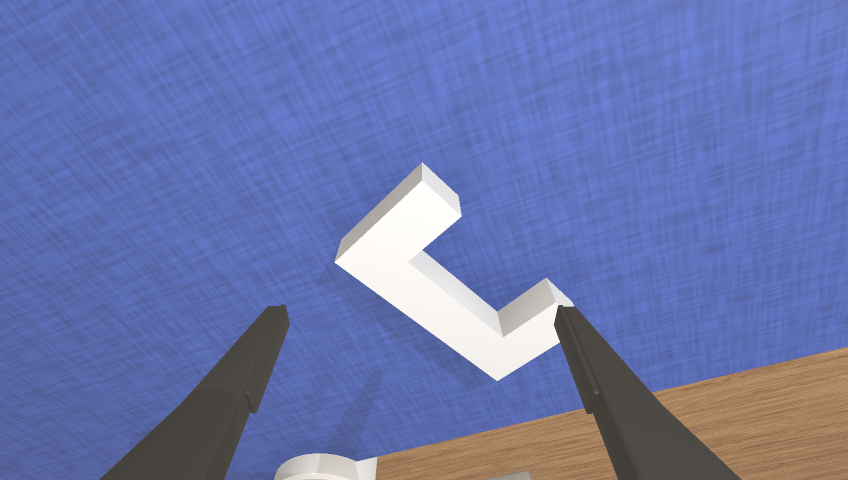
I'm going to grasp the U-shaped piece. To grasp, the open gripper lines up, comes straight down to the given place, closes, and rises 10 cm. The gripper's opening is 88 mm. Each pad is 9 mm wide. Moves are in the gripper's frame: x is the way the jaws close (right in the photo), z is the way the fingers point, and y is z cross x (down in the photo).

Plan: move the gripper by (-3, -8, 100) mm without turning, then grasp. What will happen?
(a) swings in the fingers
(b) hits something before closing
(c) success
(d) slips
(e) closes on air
d

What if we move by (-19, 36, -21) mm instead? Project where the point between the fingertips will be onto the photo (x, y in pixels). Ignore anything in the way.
(363, 439)

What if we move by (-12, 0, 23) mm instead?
(388, 273)

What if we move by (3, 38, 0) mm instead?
(430, 390)

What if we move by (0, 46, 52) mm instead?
(422, 313)
